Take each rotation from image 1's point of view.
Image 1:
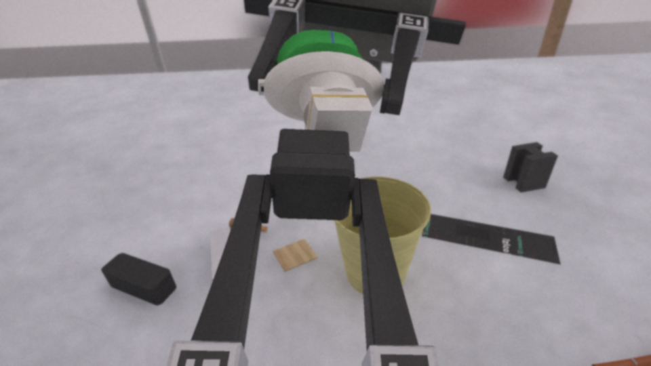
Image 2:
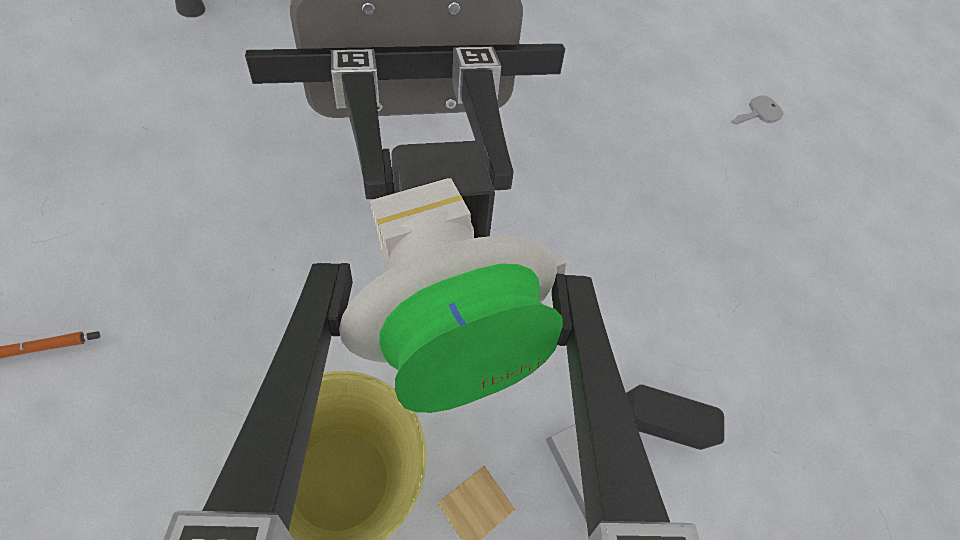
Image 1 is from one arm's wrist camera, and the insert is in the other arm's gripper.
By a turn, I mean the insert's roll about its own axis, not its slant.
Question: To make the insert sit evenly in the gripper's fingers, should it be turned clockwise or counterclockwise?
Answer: Counterclockwise
